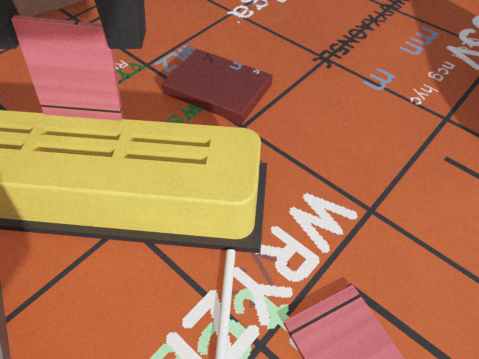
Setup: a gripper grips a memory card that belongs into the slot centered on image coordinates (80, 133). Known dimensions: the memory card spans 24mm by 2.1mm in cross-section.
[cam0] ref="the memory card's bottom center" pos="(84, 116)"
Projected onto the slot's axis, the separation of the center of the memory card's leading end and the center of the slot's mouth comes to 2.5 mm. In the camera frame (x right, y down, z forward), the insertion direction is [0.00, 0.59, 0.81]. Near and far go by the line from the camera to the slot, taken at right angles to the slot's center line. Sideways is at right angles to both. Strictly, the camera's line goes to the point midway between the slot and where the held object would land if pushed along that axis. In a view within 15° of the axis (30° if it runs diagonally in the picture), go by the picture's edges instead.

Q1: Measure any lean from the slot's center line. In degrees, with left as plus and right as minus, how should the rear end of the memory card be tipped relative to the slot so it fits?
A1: +7.5°
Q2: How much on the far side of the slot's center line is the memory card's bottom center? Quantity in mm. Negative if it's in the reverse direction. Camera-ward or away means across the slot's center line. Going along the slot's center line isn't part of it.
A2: 4.2
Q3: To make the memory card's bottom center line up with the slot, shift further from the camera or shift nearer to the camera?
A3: Nearer
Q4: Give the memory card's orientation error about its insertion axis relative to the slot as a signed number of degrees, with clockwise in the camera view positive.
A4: -5.7°
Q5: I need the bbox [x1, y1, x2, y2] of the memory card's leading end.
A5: [44, 111, 123, 121]
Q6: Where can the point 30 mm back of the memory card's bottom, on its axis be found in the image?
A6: (62, 28)
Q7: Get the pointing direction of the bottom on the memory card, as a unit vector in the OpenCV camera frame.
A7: [-0.11, 0.65, 0.76]
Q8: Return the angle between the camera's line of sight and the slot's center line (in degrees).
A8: 47.2°
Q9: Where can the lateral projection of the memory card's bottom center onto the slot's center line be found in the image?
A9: (78, 127)
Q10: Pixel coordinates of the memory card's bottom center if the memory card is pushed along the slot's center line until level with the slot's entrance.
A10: (86, 121)
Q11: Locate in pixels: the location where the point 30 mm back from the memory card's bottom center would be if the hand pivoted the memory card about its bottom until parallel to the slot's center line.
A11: (47, 32)
